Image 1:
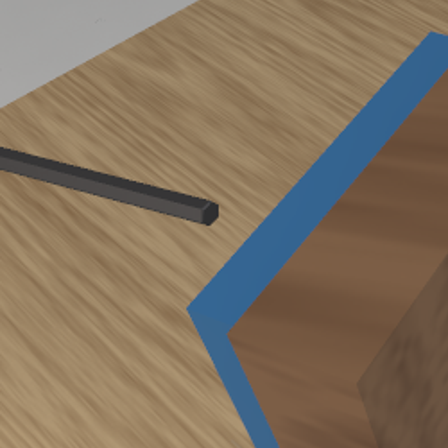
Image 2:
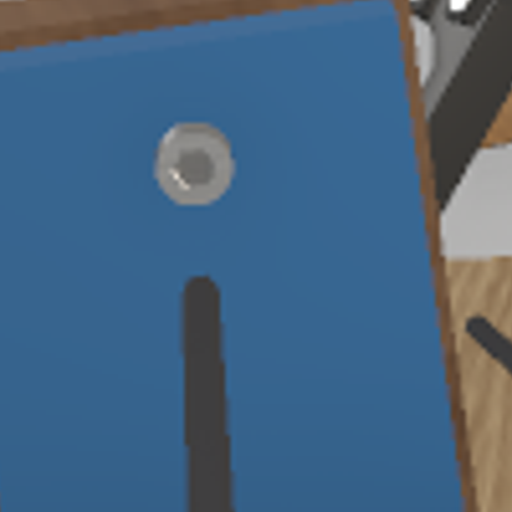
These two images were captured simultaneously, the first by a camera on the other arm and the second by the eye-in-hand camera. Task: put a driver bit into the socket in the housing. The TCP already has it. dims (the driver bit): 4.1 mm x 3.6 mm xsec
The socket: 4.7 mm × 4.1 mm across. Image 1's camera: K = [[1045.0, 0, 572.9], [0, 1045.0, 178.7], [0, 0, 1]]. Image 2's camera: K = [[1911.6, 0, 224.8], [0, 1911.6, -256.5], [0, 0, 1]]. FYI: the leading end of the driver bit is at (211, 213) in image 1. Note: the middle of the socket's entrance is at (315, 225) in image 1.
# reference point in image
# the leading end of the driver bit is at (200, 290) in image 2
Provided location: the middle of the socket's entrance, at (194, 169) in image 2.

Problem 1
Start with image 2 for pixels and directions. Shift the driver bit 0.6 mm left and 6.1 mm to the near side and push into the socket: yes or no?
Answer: No. Tilt the driver bit's back end 5° to the near side, pivoting on its tip. Then make that move, and slide it straight in.
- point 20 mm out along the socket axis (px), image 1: (204, 188)
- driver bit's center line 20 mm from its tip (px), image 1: (115, 188)
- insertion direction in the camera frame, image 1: [0.91, 0.26, -0.33]
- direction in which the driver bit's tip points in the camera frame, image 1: [0.90, 0.19, -0.38]
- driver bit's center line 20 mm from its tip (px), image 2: (204, 389)
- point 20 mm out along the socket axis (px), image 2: (194, 232)
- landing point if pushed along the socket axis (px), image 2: (199, 218)
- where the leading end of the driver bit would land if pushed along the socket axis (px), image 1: (326, 252)
